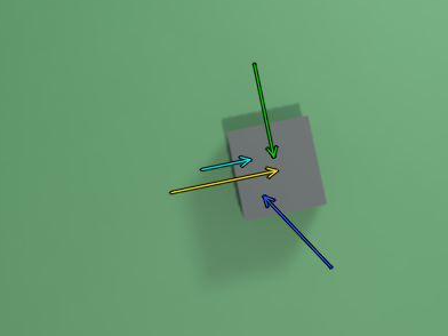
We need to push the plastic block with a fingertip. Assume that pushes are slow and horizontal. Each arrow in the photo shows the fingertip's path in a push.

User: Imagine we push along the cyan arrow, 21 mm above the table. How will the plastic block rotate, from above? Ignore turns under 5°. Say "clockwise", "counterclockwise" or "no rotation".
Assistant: clockwise
